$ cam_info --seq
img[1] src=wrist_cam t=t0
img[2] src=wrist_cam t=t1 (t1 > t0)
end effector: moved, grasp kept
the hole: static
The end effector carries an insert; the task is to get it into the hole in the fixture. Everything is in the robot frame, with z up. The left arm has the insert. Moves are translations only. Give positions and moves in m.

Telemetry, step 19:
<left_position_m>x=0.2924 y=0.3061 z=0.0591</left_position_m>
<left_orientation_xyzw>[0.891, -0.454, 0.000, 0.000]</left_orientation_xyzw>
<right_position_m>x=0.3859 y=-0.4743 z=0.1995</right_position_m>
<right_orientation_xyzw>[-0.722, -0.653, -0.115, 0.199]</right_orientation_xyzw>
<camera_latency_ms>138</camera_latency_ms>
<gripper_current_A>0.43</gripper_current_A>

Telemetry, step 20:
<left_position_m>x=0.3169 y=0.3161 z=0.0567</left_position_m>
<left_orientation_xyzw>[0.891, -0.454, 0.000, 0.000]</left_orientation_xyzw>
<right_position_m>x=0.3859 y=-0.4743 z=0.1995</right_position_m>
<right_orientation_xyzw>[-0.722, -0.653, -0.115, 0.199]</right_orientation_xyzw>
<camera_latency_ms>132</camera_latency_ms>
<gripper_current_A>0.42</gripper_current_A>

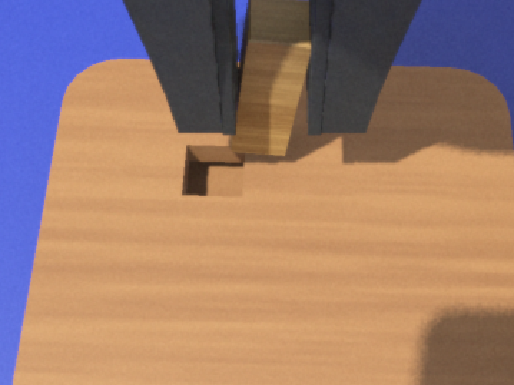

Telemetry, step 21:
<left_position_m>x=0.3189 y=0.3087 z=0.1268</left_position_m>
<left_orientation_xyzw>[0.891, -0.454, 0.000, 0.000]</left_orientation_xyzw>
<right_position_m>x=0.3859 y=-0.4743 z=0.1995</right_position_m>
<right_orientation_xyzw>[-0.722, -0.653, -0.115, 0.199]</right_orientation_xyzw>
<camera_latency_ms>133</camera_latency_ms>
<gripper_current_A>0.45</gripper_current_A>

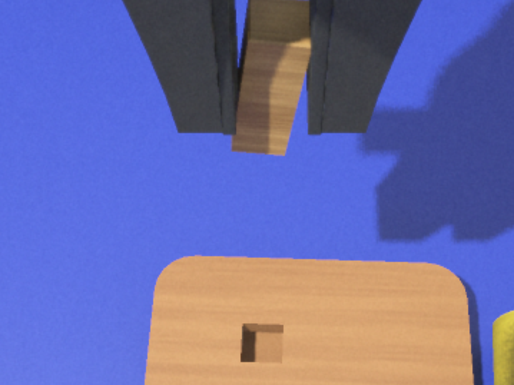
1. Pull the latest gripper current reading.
0.45 A

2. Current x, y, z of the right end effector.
x=0.3859 y=-0.4743 z=0.1995

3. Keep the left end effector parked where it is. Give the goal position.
x=0.3189 y=0.3087 z=0.1268
